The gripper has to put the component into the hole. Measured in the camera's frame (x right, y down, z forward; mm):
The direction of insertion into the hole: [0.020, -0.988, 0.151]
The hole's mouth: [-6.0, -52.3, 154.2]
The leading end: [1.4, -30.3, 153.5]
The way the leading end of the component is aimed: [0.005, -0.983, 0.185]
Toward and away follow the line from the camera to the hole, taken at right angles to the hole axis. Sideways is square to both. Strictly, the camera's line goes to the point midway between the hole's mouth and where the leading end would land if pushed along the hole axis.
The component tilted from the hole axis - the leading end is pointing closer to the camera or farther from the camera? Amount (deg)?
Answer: farther, 2°
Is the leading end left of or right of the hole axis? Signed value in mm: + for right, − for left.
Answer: 7.9
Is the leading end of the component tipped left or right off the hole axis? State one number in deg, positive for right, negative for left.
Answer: -1
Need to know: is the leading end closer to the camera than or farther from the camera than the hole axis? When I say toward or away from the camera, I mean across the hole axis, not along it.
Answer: farther
